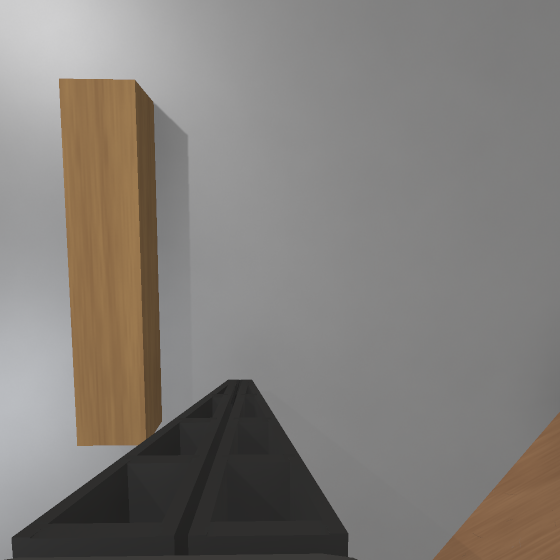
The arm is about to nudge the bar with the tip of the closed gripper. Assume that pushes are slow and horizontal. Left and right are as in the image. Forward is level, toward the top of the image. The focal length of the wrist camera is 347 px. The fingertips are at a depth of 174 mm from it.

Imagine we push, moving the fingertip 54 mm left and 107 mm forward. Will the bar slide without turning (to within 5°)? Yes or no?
No
